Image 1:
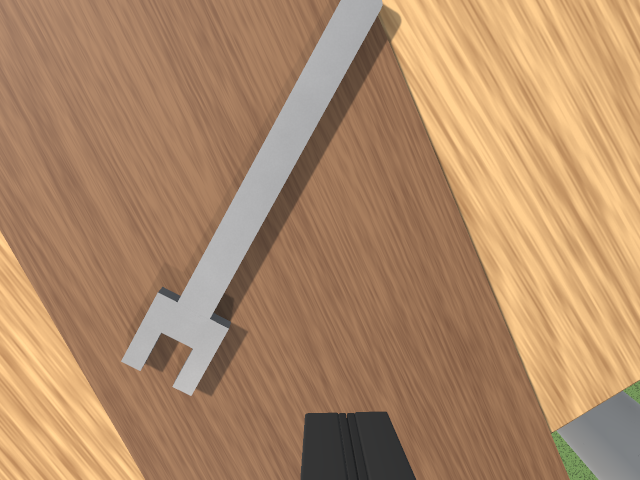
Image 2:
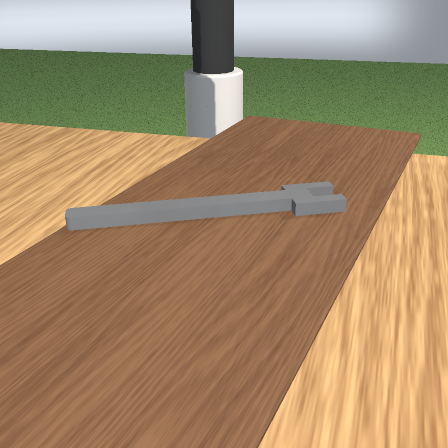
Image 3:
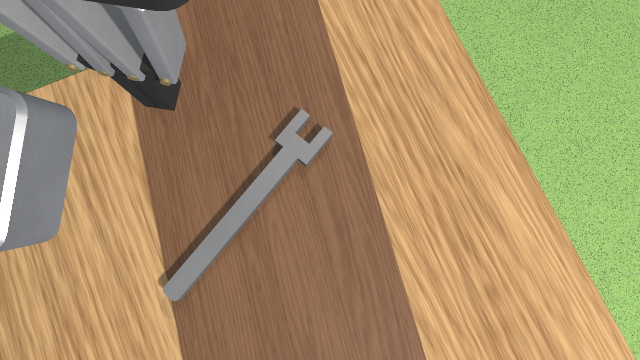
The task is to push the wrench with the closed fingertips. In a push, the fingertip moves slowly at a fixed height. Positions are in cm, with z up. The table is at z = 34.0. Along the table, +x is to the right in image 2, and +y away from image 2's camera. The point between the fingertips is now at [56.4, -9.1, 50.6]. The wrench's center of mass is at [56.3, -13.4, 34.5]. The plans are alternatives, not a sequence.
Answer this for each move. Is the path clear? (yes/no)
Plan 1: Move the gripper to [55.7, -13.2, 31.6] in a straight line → no
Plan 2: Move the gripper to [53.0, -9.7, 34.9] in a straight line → yes
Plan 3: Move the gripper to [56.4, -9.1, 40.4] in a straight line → yes
